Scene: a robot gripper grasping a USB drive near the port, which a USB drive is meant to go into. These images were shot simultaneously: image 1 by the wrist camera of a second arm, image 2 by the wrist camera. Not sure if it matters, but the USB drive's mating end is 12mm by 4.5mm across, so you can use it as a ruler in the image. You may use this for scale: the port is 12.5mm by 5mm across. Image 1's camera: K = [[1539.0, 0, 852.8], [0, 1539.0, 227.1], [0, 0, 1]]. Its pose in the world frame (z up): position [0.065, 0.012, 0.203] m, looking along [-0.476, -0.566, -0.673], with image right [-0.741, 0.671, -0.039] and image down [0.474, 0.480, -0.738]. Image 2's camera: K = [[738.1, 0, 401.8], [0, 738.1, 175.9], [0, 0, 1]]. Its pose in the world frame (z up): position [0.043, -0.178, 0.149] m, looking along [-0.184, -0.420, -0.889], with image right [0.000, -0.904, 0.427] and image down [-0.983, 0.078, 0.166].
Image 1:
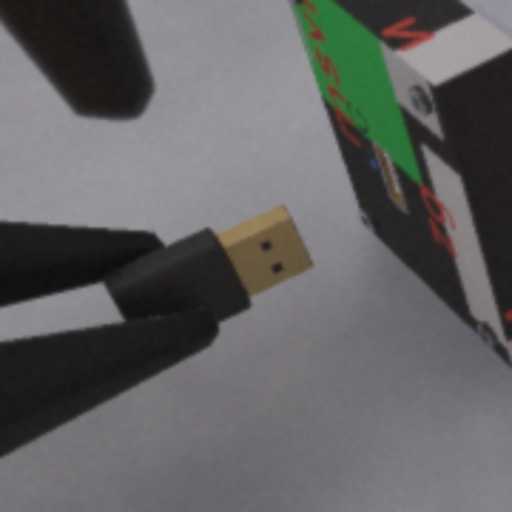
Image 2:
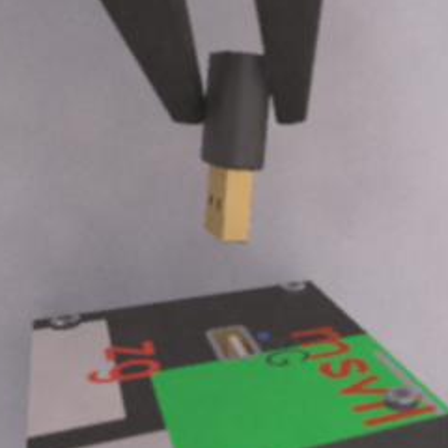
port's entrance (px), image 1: [390, 177]
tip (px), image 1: [299, 235]
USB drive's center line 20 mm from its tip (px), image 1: [186, 288]
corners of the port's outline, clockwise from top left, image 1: [374, 144], [389, 157], [405, 210], [392, 197]
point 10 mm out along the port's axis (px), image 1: [340, 203]
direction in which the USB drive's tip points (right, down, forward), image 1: [0.82, -0.44, 0.36]
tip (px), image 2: [225, 235]
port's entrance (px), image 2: [232, 342]
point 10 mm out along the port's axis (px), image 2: [230, 287]
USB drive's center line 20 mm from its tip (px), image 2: [235, 118]
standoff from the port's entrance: 18.5 mm
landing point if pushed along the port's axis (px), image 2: [230, 338]
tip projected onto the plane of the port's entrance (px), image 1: [393, 186]

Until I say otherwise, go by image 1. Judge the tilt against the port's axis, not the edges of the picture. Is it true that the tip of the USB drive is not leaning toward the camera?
No

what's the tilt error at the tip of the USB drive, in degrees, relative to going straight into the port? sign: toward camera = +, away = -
+8.0°

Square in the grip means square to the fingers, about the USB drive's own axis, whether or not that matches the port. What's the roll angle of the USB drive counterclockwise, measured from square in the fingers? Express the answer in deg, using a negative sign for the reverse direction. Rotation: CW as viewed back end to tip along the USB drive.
28.2

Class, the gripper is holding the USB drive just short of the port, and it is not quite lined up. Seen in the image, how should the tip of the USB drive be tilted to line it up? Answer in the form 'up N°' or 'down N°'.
up 2.4°
